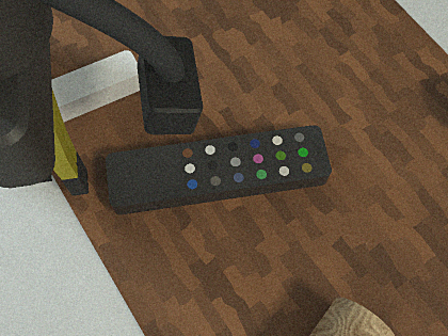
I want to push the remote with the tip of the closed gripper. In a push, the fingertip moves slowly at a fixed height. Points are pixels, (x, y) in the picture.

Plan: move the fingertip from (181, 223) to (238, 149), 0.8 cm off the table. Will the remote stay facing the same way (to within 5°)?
Yes
